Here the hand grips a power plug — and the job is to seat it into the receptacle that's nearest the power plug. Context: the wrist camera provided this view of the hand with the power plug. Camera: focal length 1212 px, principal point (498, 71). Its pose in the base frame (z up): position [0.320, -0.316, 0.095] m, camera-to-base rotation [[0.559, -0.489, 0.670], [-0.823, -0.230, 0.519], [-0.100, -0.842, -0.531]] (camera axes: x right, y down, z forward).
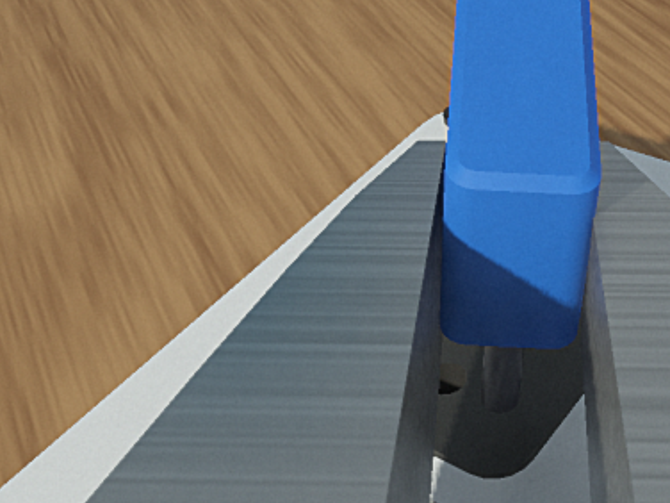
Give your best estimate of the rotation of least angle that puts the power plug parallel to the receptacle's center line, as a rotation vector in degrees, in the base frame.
[-12, 1, 0]
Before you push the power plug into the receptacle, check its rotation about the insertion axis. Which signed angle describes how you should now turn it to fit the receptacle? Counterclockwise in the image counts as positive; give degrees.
-33°
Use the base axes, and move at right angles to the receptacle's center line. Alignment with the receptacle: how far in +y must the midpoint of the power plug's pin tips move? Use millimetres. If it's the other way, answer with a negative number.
4.4
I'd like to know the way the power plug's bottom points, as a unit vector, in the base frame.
[0.02, 0.20, -0.98]
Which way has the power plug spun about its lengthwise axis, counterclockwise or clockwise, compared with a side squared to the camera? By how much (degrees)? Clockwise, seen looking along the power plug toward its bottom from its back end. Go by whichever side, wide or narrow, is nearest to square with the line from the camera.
3 degrees counterclockwise
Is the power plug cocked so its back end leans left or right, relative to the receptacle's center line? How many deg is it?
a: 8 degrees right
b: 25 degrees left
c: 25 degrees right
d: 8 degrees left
a
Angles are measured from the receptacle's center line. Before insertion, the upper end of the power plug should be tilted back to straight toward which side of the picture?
Left
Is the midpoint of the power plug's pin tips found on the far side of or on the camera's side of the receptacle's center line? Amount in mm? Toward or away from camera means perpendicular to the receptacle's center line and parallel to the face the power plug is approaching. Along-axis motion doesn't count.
5.4 mm to the camera's side
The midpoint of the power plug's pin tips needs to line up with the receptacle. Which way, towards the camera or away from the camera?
away
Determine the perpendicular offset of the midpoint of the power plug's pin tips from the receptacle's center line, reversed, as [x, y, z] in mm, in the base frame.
[3.5, 4.4, 0.0]
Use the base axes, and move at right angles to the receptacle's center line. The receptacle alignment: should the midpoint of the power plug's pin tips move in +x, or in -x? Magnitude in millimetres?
3.5 mm +x
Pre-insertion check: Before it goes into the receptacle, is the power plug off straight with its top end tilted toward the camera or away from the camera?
Its top end is tilted 8° toward the camera.
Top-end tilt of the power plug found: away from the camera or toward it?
The top end is tilted 8° toward the camera.
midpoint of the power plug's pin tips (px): (500, 332)
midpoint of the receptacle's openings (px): (490, 328)
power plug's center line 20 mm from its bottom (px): (511, 216)
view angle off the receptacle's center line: 46 degrees
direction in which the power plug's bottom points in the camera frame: [-0.06, 0.77, 0.64]
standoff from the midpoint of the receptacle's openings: 4.4 mm
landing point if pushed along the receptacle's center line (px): (504, 358)
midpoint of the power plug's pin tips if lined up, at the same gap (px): (487, 302)
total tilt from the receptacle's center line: 12 degrees
